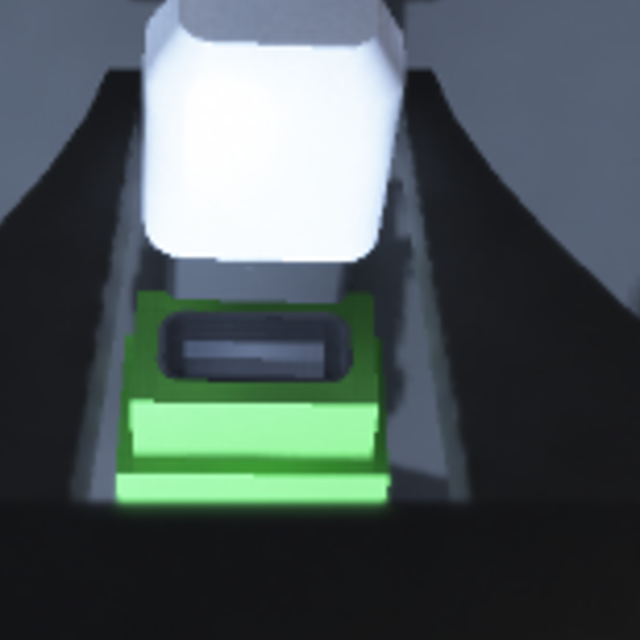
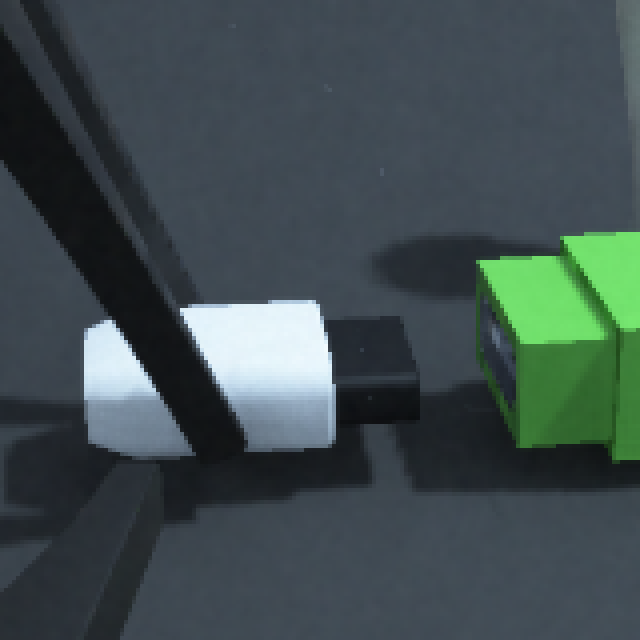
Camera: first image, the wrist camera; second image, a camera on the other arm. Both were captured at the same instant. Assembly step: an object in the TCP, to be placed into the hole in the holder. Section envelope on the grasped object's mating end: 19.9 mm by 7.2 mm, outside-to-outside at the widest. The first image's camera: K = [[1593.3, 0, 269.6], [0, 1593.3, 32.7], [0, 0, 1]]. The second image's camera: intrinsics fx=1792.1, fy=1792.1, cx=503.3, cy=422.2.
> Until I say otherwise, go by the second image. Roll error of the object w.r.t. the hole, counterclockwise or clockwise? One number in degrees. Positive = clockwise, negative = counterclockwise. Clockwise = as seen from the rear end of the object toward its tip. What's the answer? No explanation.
0
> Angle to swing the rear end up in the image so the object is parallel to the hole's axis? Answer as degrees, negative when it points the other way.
-1
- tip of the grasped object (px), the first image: x=256, y=275
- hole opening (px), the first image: x=254, y=346
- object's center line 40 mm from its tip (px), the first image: x=278, y=18
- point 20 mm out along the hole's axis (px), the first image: x=258, y=240
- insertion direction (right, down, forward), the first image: [-0.02, 0.69, 0.72]
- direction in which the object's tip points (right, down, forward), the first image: [-0.06, 0.69, 0.72]
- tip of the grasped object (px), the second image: x=409, y=367
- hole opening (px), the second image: x=497, y=350
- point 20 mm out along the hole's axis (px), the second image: x=348, y=361
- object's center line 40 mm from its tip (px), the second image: x=100, y=385
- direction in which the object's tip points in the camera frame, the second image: [0.98, -0.06, 0.18]
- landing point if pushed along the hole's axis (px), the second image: x=497, y=360
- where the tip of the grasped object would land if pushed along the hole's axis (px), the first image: x=254, y=335
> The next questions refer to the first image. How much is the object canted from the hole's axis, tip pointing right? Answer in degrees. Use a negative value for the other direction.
-2
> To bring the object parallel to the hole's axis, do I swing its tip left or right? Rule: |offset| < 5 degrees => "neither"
neither
